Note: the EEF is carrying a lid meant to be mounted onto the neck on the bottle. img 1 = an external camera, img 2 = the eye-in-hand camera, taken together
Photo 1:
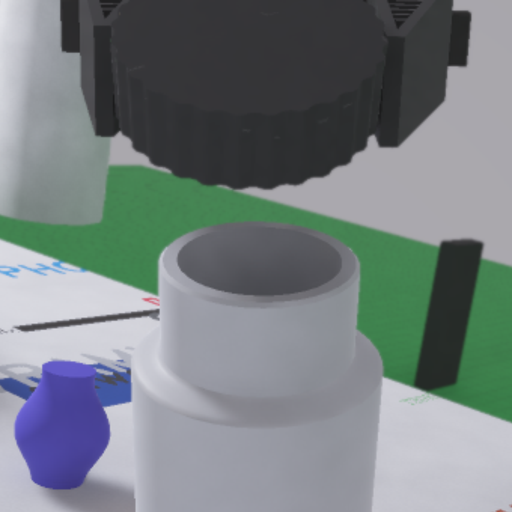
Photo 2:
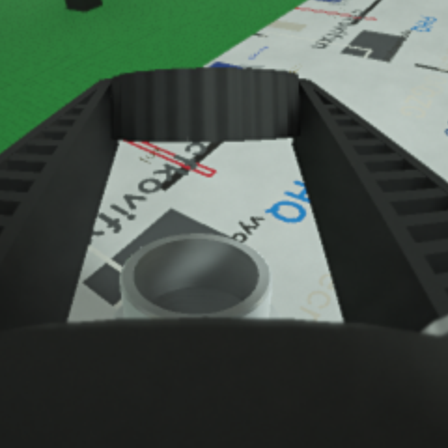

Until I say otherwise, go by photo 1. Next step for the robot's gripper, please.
Swing the lid's back end 18.1° further from the camera, pivoting on its leading end. Move the lid 2.7 mm to the right and 9.3 mm further from the camera. Then slide it straight on.
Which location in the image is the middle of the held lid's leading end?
(247, 105)
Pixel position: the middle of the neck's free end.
(259, 259)
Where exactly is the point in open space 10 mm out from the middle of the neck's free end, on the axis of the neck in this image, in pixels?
(260, 209)
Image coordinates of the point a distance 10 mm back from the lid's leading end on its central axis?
(248, 54)
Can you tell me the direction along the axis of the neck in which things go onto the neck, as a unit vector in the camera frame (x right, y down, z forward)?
[-0.02, 0.87, 0.49]
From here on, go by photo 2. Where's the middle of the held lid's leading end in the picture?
(205, 137)
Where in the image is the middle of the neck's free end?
(196, 272)
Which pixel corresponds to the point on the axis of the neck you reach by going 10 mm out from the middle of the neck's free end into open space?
(195, 239)
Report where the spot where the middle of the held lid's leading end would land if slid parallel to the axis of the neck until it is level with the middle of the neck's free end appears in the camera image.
(205, 250)
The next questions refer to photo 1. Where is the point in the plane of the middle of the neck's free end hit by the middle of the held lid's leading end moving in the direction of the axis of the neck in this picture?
(244, 280)
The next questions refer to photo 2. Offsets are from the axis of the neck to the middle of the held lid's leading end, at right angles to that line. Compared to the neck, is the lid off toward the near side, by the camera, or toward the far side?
Toward the far side, 9.4 mm.
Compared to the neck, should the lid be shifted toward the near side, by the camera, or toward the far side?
Toward the near side, 9.4 mm.
